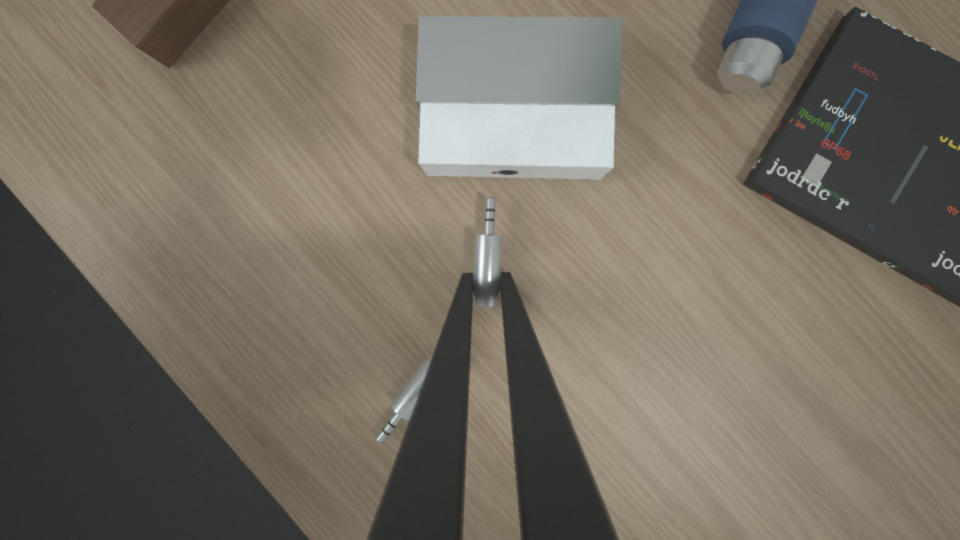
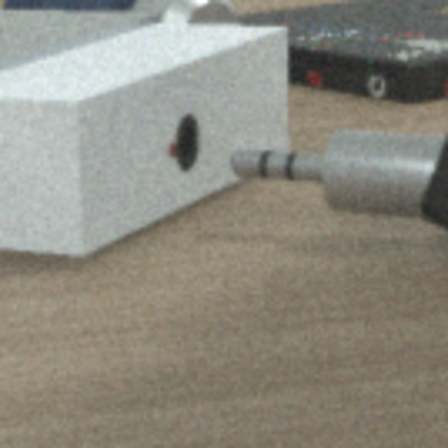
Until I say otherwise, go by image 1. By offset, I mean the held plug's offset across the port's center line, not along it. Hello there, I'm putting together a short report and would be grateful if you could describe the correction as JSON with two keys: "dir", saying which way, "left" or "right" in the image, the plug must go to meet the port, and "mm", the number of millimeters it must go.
{"dir": "right", "mm": 6}
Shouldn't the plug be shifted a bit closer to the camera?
Yes
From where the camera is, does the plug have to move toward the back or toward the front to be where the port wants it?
front
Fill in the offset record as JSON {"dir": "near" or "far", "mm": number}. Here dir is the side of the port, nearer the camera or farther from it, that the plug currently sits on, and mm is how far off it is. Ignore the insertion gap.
{"dir": "far", "mm": 1}
